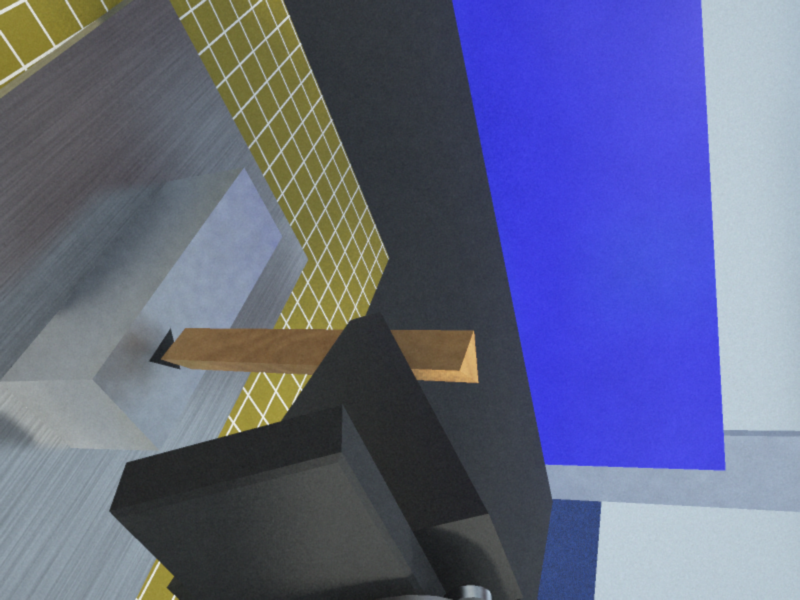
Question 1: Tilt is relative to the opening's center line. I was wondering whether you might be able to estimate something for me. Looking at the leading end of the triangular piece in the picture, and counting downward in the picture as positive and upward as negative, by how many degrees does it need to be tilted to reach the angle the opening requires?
+3°
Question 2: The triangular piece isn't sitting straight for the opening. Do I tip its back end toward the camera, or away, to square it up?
Away
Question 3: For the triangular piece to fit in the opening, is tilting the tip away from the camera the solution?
No
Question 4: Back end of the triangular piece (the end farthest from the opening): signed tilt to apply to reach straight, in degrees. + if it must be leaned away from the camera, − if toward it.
3°
